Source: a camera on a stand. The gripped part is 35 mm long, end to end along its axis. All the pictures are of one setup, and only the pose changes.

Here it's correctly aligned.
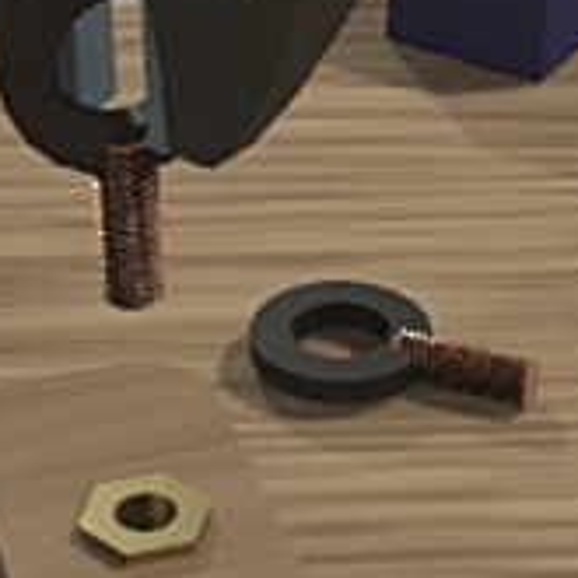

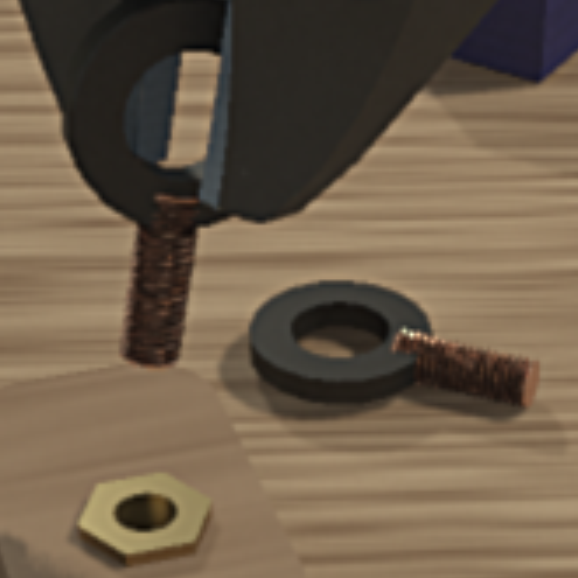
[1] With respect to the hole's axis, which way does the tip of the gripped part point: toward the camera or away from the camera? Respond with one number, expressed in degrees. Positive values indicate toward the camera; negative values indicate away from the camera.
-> 9

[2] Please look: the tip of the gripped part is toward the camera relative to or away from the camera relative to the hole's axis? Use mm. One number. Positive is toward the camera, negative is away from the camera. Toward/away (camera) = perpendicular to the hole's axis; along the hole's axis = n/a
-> -1
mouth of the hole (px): x=145, y=512
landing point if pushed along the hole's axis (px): x=156, y=507

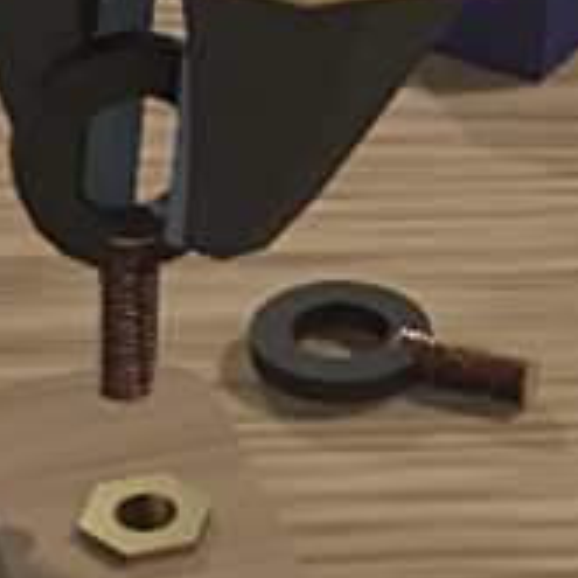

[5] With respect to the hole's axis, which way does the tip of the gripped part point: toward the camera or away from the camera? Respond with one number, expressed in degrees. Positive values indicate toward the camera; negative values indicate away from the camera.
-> 5

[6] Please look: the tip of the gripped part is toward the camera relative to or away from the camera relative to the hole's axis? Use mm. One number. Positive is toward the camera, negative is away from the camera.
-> -1
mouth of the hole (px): x=145, y=512
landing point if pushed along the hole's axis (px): x=132, y=505

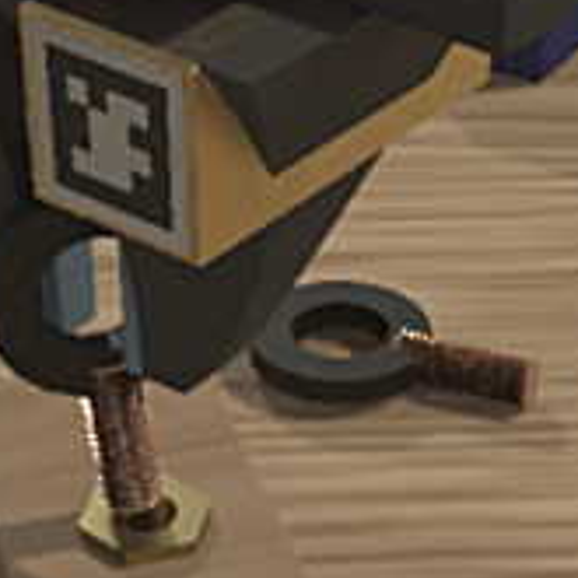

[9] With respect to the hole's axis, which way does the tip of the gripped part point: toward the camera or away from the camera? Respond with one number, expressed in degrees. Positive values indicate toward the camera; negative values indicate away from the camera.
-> 1

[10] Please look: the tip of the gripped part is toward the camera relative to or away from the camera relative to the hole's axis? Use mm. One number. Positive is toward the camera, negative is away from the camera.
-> -1
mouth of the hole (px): x=145, y=512
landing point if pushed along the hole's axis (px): x=132, y=506
